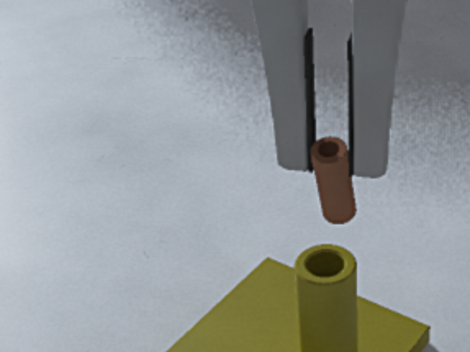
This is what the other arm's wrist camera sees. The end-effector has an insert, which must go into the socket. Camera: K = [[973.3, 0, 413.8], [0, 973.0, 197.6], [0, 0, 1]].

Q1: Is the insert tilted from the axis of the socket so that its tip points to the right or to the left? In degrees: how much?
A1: right, 5°
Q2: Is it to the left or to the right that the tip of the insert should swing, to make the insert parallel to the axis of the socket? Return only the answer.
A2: left
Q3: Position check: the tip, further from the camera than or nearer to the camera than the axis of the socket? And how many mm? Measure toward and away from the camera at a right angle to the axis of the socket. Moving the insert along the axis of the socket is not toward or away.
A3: further, 8 mm
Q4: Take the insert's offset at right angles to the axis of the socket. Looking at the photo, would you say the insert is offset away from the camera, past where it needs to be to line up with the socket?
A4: Yes
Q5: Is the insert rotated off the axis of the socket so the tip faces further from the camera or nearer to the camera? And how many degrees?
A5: further, 13°
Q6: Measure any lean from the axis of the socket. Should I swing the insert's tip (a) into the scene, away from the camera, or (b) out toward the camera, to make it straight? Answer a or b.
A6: b
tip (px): [339, 210]
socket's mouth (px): [325, 262]
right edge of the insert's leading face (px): [356, 209]
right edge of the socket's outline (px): [344, 262]
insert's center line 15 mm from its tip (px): [331, 162]
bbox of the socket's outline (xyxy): [306, 250, 344, 275]
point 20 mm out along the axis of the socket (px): [322, 183]
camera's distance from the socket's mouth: 19.7 cm
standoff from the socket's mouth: 7 mm
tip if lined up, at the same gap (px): [324, 236]
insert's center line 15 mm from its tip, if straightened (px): [337, 150]
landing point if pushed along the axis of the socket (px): [340, 236]
